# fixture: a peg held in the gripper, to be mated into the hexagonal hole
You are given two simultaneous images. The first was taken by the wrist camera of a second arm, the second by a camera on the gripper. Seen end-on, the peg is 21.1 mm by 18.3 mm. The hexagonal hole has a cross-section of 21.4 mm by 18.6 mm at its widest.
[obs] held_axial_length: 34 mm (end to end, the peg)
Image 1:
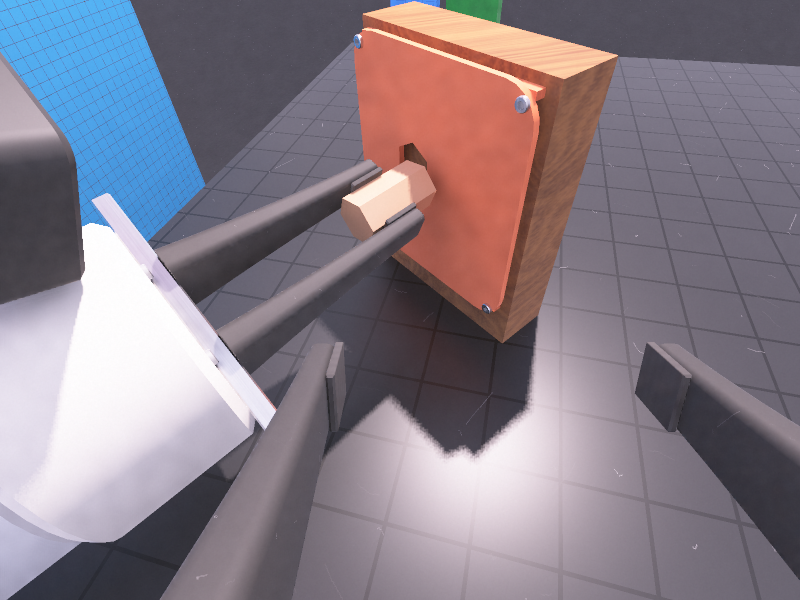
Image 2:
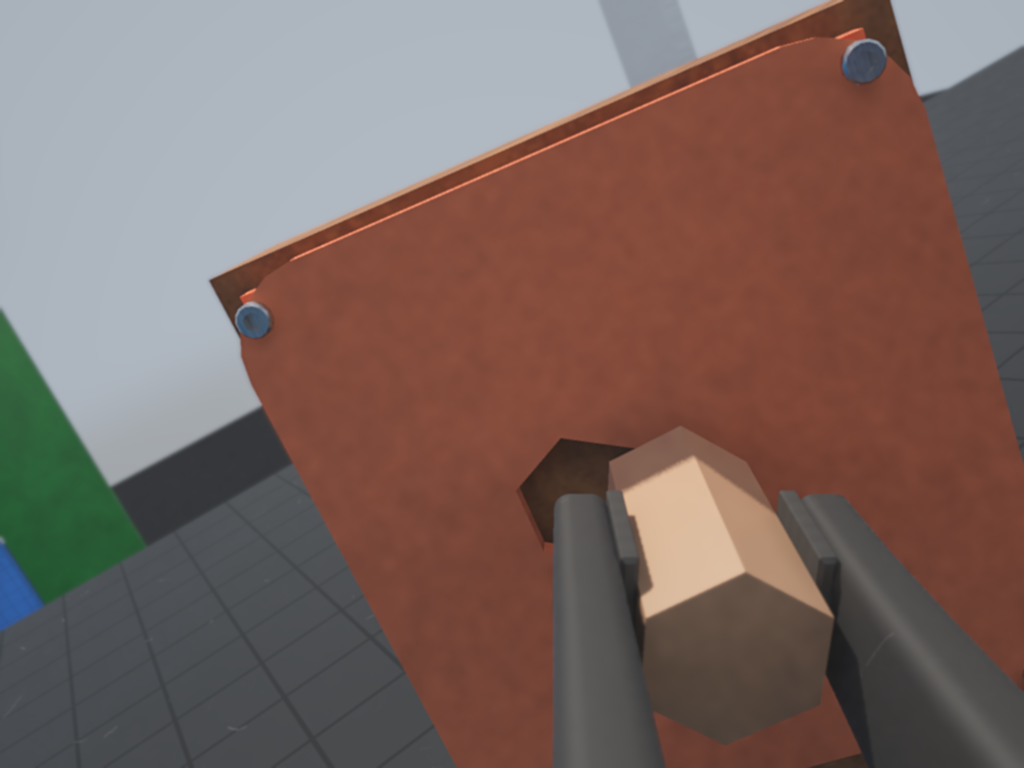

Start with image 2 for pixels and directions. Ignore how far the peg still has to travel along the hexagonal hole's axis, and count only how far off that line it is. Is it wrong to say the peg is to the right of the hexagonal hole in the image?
No
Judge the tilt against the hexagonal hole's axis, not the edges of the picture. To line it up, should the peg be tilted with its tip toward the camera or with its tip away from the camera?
Tilt it 3° with its tip away from the camera.
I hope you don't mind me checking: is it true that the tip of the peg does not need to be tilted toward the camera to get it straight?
Yes
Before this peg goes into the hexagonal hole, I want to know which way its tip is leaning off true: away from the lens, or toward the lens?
Toward the lens
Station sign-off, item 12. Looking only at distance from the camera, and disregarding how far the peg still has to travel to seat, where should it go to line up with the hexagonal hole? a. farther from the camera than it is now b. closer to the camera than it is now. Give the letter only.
a
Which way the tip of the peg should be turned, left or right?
It should be turned to the right.
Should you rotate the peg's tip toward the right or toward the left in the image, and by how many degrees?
Toward the right, 4°
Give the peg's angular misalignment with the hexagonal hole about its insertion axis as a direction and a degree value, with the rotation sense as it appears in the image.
clockwise 23 deg
